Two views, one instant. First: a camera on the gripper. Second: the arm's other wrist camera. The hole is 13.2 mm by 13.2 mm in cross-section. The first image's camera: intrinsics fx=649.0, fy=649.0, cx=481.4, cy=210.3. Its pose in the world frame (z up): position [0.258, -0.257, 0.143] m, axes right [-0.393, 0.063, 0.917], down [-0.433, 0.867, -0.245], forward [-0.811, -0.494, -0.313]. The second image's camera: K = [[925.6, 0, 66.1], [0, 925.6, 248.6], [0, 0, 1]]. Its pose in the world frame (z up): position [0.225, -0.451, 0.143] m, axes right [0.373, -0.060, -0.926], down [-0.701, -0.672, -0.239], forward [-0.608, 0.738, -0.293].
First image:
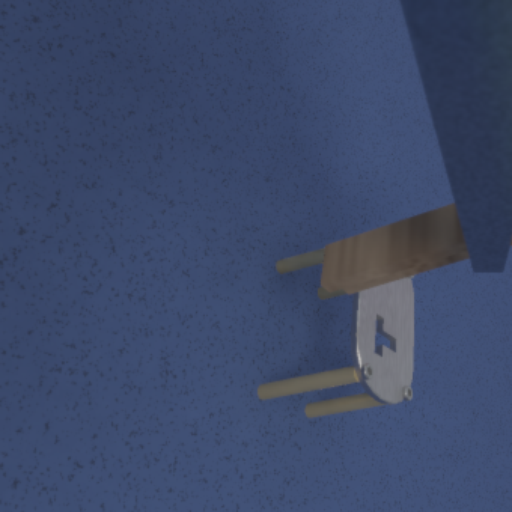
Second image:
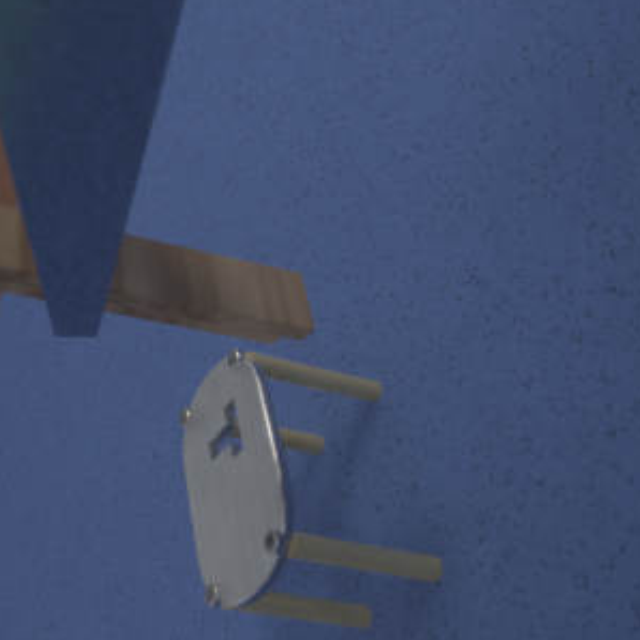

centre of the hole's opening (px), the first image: [386, 339]
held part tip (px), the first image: [335, 276]
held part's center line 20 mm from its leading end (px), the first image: [400, 256]
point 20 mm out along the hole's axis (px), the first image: [441, 327]
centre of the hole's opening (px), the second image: [224, 437]
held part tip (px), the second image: [290, 318]
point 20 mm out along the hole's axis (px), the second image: [144, 421]
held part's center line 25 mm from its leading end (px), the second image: [176, 295]
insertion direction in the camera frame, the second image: [0.93, 0.24, 0.29]
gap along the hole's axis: 9.2 mm
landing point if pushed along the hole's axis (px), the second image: [331, 329]
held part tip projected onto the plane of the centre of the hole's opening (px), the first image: [307, 284]
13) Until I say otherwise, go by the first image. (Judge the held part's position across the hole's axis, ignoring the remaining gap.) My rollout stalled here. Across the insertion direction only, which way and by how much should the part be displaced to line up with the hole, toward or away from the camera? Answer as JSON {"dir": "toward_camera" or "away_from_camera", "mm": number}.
{"dir": "away_from_camera", "mm": 36.9}
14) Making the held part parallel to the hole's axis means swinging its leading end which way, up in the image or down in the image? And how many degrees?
3° up
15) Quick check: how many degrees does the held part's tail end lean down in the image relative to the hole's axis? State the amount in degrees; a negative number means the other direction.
-3
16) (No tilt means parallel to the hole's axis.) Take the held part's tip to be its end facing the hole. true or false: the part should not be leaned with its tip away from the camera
false
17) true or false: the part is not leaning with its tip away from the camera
true
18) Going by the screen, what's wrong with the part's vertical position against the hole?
It's high
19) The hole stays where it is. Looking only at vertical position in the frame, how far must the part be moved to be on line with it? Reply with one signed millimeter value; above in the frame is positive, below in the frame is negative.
-21.2 mm
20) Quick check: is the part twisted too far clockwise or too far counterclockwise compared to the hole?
clockwise
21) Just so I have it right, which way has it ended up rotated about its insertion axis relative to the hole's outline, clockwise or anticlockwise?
Clockwise
